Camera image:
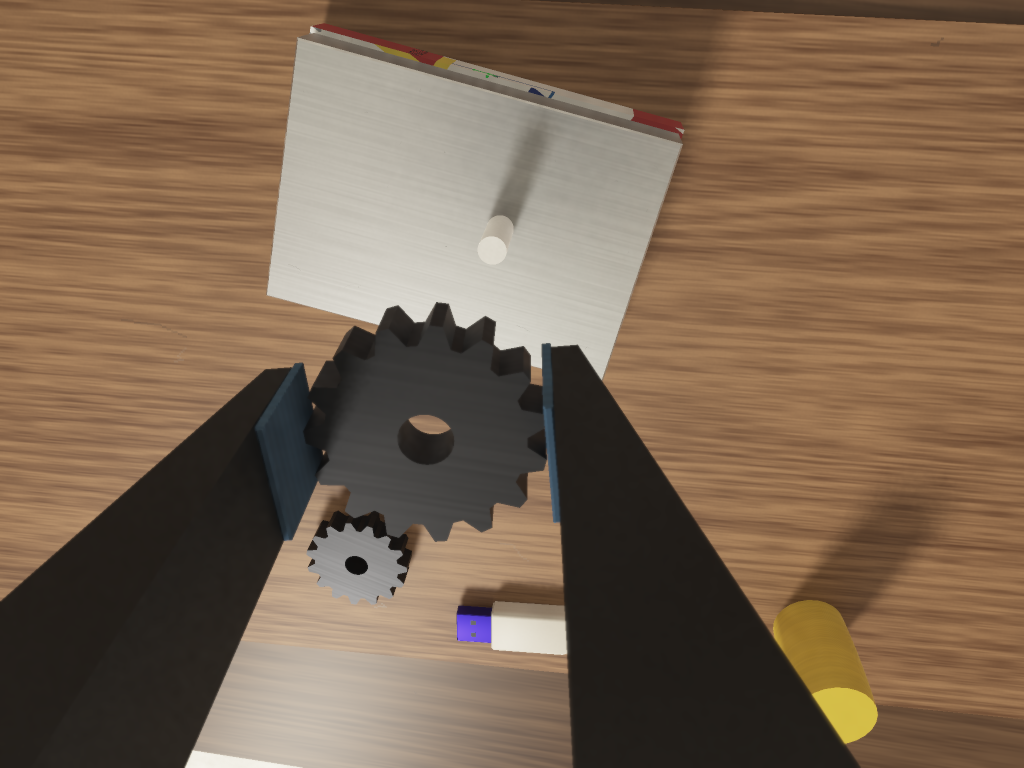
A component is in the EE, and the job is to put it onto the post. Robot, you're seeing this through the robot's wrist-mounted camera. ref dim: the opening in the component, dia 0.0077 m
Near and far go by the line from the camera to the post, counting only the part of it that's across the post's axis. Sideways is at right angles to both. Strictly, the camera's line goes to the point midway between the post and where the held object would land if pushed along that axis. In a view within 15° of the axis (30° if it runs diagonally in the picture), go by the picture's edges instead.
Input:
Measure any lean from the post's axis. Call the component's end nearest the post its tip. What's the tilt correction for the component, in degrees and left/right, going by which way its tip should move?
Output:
3° right
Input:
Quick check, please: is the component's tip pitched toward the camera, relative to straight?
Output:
No
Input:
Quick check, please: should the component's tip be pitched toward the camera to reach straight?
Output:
Yes
